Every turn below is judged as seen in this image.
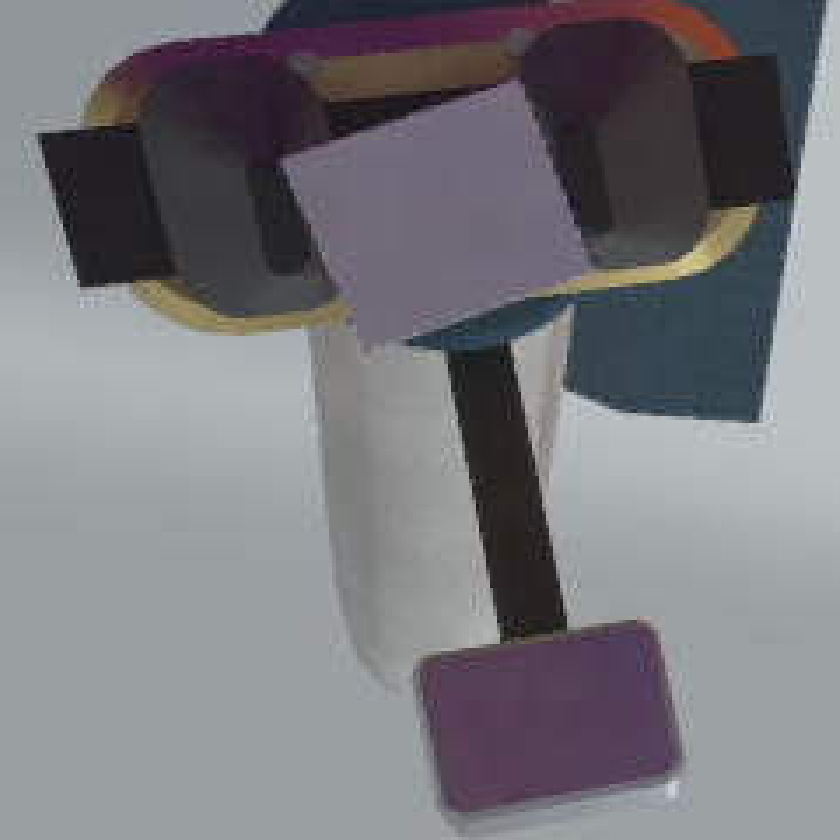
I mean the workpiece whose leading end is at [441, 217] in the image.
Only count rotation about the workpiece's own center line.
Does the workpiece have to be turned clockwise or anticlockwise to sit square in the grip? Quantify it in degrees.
12 deg clockwise

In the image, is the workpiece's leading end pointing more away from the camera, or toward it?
toward
